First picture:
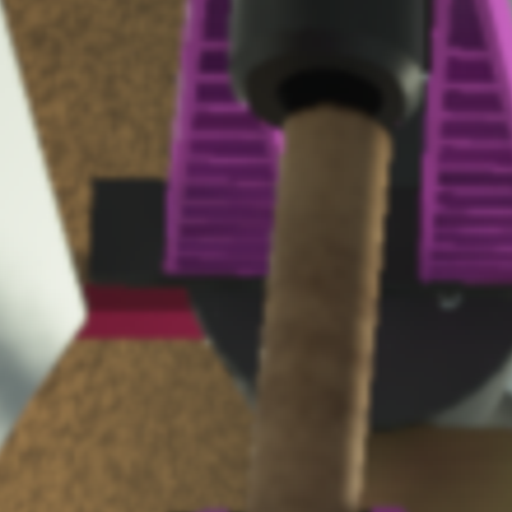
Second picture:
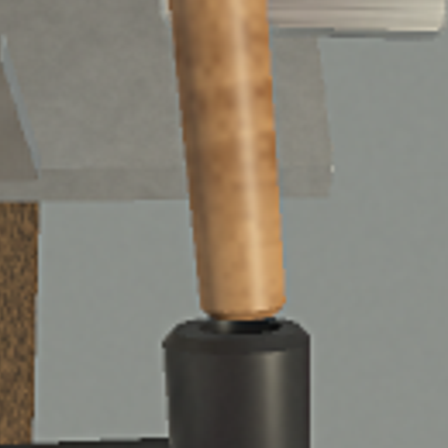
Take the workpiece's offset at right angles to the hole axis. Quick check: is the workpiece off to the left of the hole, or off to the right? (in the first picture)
It's off to the right.
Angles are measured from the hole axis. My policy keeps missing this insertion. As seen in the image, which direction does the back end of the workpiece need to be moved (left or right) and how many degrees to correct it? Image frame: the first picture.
Right, 3 degrees
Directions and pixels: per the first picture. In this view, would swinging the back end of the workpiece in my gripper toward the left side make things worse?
Yes
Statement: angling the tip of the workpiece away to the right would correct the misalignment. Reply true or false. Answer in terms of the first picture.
false
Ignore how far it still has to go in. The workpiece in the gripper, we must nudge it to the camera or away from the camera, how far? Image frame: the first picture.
To the camera, 2.1 mm.
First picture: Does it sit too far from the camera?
Yes.
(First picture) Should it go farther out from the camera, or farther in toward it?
Farther in toward the camera, 2.1 mm.
